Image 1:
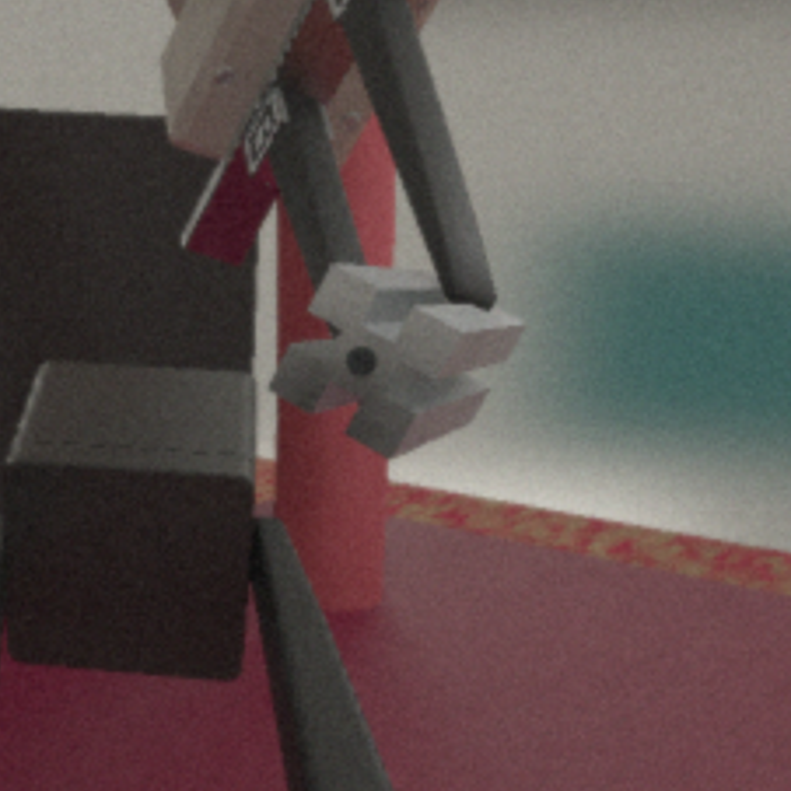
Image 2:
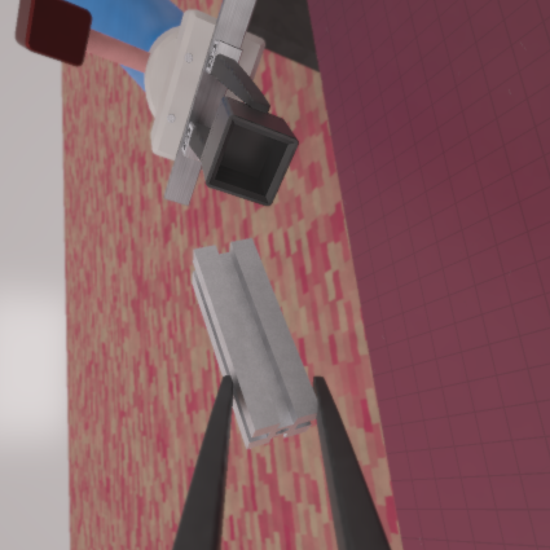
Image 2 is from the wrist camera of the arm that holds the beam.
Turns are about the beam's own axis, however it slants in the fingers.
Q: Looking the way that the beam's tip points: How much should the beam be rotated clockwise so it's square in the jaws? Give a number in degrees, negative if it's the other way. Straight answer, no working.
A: -8

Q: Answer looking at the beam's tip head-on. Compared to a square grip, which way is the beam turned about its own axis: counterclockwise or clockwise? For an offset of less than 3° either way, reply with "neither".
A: counterclockwise

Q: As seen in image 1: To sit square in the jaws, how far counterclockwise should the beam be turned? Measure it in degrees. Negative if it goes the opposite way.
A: -8
